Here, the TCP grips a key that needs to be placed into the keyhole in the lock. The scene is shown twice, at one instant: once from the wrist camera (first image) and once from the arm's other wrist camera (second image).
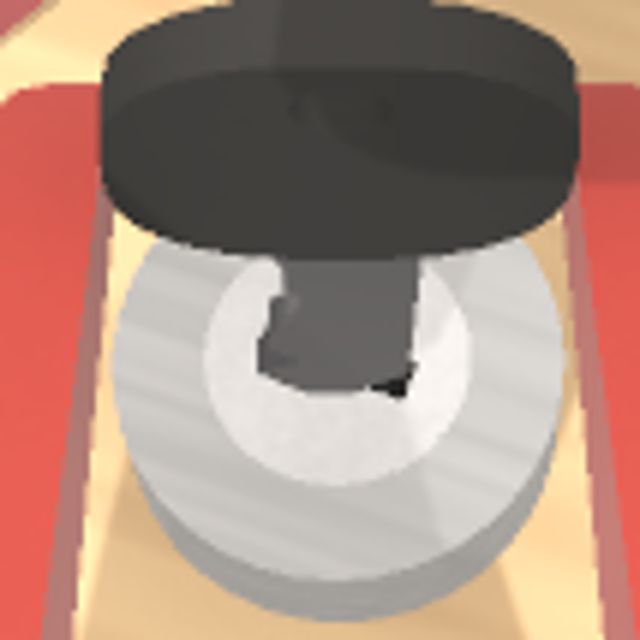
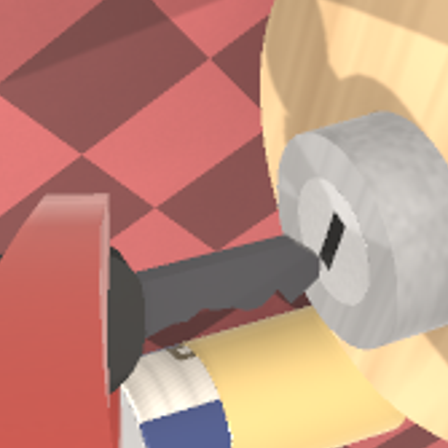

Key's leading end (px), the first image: [329, 375]
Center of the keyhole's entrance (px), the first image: [337, 356]
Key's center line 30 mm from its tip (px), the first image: [339, 121]
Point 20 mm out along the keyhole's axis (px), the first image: [321, 204]
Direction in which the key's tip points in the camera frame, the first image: [-0.02, 0.48, 0.87]
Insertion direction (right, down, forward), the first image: [0.03, 0.48, 0.88]
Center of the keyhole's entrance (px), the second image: [332, 241]
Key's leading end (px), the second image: [315, 263]
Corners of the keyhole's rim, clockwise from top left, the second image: [335, 209], [346, 226], [329, 271], [319, 255]
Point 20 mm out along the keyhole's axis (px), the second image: [152, 296]
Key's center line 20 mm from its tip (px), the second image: [130, 311]
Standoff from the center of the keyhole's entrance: 3.2 mm
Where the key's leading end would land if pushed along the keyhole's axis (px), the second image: [343, 254]
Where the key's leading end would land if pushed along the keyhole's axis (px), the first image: [331, 396]
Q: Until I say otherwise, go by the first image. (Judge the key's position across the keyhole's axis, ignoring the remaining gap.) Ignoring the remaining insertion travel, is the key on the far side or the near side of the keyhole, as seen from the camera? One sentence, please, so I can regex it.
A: It is on the near side.
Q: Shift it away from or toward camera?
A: Away
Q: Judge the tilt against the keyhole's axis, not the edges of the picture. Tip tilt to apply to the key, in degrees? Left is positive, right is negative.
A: -3°
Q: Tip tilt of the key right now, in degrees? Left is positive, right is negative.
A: +3°
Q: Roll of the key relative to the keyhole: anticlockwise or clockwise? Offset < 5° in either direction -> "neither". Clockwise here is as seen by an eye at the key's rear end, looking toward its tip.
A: Anticlockwise
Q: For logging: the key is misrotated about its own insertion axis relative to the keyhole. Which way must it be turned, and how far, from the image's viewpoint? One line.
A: clockwise 21 degrees
